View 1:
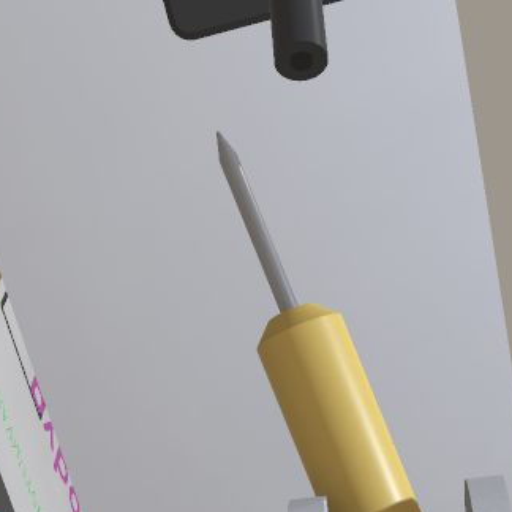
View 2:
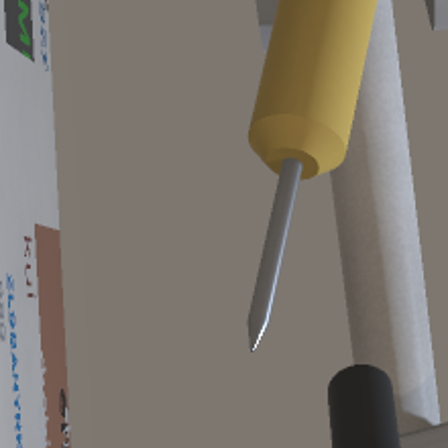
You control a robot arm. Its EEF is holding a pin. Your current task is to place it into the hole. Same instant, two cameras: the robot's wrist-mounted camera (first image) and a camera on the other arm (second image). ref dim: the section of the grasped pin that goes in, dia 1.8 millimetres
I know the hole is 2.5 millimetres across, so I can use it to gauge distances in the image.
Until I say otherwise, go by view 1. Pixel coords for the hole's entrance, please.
(301, 61)
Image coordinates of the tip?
(217, 131)
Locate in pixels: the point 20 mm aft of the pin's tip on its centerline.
(296, 325)
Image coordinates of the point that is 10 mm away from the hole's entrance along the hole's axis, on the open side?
(309, 141)
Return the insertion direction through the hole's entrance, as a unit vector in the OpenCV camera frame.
[-0.08, -0.91, 0.41]
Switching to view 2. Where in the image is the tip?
(251, 351)
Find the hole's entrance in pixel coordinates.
(360, 391)
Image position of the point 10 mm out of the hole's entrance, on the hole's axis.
(352, 319)
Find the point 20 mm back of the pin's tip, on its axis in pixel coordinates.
(295, 151)
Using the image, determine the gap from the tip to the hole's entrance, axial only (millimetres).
7.4 mm
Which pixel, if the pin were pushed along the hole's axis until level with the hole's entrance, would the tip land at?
(253, 404)
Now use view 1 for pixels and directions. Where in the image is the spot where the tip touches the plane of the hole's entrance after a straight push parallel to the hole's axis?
(213, 72)
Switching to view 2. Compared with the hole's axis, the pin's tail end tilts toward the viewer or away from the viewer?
toward
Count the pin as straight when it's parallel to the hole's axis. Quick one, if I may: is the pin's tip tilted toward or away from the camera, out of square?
Away
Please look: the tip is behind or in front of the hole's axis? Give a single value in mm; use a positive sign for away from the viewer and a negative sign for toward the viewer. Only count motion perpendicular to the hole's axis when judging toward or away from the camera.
0.6
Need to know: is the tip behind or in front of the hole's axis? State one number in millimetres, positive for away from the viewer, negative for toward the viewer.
0.6
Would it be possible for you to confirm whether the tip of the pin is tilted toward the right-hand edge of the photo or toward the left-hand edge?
It is tilted toward the left-hand edge.
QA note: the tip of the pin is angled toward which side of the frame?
Left
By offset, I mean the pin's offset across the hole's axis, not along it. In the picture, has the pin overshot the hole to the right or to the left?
It has overshot to the left.
